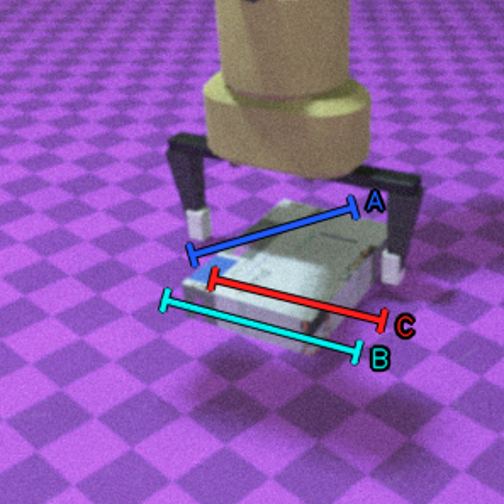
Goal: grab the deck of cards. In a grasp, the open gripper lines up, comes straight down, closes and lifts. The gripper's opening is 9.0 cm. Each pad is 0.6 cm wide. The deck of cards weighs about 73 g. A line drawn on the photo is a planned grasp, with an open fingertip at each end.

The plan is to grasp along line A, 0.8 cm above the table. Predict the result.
It slips out as the fingers close.
